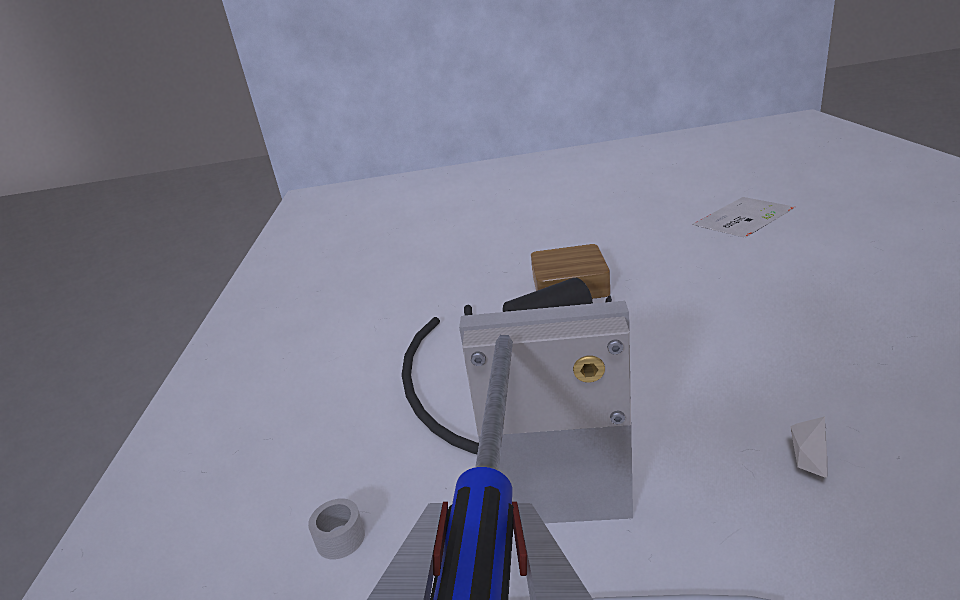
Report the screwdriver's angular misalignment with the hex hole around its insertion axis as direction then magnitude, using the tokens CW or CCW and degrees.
CW 8
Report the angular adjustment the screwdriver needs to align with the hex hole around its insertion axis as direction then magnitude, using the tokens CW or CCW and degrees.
CCW 8
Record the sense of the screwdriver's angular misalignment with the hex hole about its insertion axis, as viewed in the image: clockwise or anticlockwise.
clockwise
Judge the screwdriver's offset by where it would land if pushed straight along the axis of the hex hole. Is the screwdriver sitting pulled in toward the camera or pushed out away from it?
Pulled in toward the camera, 18.8 mm.
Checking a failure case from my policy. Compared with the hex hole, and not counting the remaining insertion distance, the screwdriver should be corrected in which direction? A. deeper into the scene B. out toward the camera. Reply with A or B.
A
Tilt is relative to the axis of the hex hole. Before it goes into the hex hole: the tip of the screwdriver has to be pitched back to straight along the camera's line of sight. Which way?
Toward the lens
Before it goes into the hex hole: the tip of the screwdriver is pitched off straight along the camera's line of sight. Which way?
Away from the lens
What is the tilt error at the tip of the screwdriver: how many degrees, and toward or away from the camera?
4° away from the camera
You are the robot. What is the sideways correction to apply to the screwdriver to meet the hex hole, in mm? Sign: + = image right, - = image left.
+30.5 mm
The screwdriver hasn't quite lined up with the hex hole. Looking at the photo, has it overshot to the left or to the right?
It has overshot to the left.
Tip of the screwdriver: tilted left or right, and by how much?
Right by 3°
